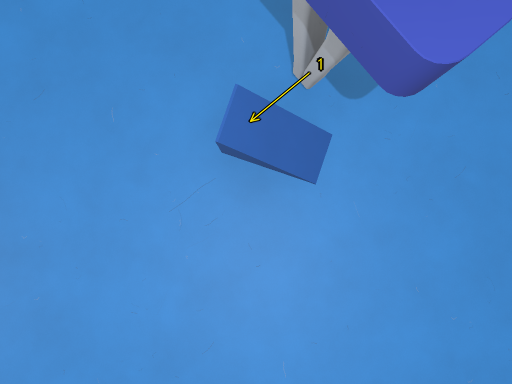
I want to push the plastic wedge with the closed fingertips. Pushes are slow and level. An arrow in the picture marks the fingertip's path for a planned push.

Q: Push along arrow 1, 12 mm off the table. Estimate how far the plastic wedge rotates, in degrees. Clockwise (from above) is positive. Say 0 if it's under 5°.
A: -21
